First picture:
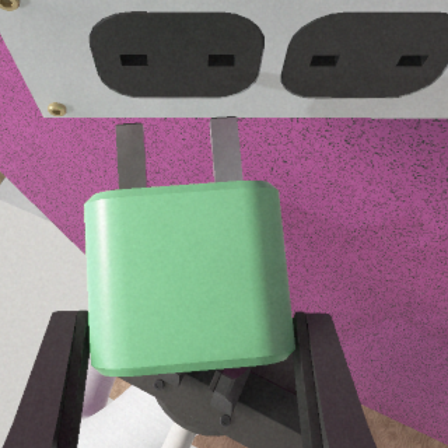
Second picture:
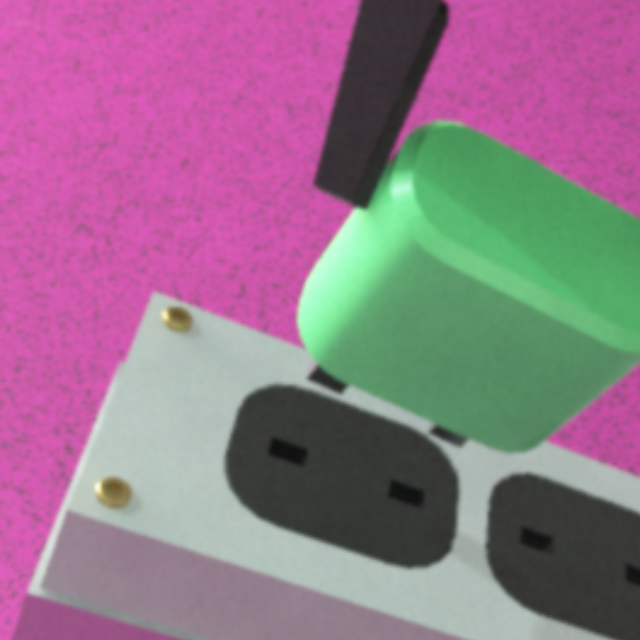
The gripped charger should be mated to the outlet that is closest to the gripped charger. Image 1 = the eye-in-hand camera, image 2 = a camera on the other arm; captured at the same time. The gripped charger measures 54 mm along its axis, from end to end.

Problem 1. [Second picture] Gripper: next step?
Tilt the gripped charger's tail end 8 deg left and 14 deg farther from the camera, pivoting on its leading end. Then guide it straight in.
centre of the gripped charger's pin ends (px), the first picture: (176, 121)
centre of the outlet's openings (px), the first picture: (177, 60)
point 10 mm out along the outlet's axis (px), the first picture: (177, 93)
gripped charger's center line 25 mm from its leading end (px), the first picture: (184, 227)
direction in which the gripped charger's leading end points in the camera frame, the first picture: [-0.08, -0.98, 0.17]
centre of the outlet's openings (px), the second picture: (348, 473)
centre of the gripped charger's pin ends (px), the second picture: (386, 405)
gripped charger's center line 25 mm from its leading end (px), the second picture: (452, 334)
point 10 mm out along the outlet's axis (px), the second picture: (369, 436)
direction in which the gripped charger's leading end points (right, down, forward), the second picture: [-0.49, 0.39, 0.78]
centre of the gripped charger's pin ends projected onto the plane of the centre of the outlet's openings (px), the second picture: (348, 473)
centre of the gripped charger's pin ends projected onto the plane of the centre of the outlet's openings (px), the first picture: (177, 60)

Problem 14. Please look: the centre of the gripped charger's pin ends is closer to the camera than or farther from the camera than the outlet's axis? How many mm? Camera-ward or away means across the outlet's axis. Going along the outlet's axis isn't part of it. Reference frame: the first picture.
0.0 mm
